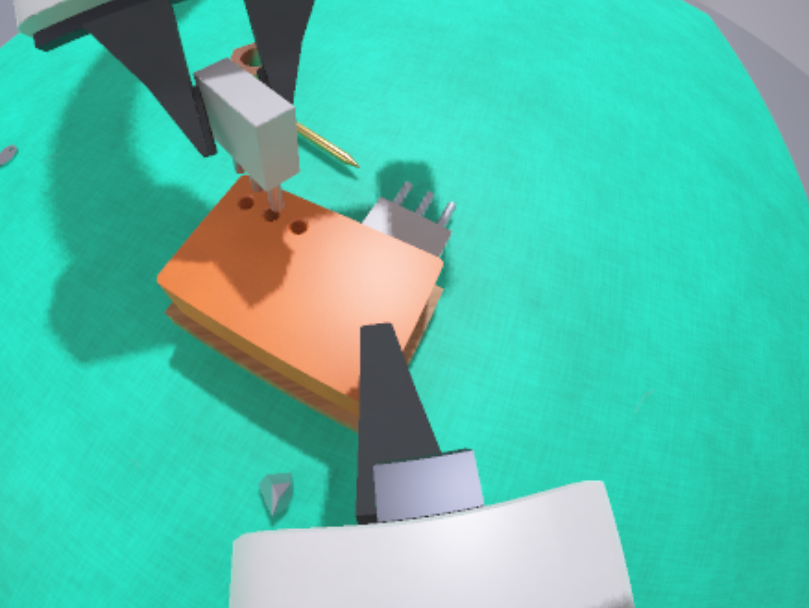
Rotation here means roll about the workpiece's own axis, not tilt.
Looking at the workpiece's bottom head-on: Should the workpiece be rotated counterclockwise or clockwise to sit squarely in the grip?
counterclockwise

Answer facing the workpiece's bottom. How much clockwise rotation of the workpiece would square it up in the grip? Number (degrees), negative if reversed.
-22.2

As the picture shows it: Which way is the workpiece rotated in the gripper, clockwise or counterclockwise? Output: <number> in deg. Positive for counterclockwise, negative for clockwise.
22.2
